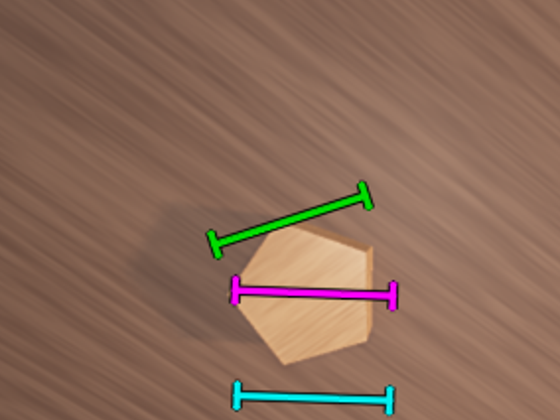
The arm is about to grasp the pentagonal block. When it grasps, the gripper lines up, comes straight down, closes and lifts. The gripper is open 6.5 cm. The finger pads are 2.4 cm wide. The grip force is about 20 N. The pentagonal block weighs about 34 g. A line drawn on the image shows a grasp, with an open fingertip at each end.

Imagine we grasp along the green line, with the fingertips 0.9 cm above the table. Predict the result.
It slips out as the fingers close.
